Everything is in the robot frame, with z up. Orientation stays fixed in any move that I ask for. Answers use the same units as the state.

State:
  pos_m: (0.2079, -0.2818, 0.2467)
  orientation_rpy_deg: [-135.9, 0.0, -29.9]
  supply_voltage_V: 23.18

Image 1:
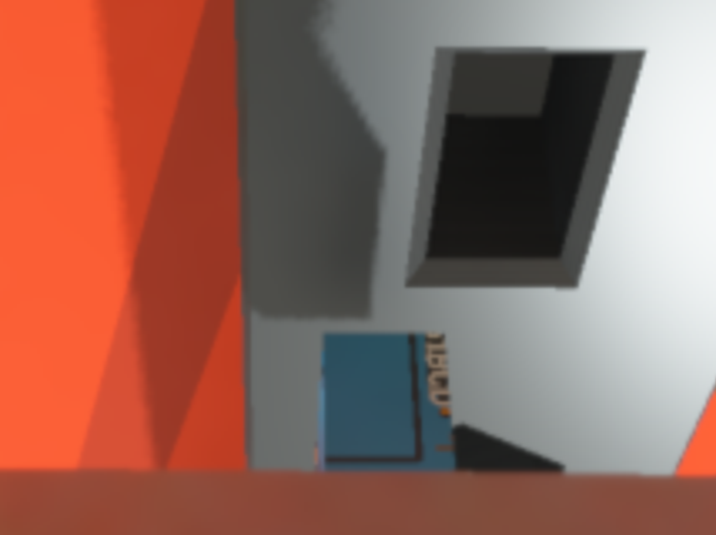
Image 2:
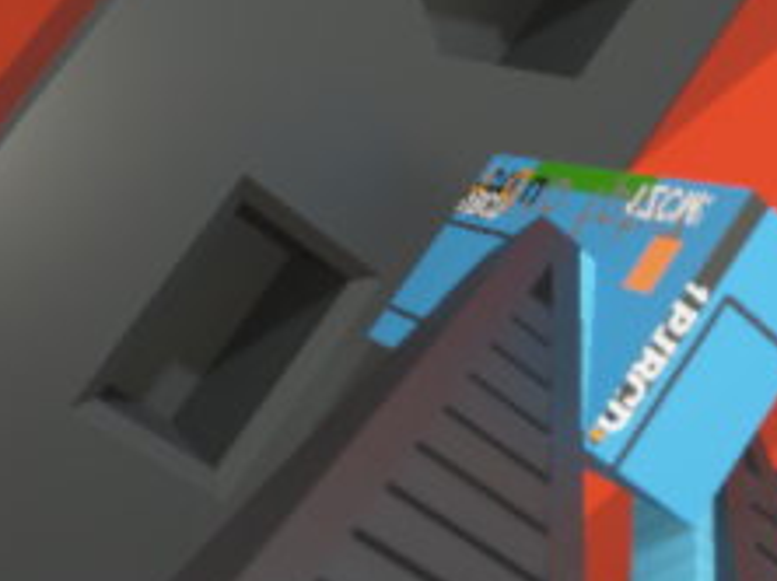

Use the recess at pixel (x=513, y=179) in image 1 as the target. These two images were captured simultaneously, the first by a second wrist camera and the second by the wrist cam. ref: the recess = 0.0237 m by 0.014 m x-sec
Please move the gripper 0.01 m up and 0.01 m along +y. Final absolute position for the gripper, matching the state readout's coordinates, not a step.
(0.2079, -0.2718, 0.2567)
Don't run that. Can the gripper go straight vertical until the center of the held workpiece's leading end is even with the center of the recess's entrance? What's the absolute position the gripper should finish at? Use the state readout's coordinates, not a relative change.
(0.2079, -0.2818, 0.2345)
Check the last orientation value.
[-135.9, 0.0, -29.9]
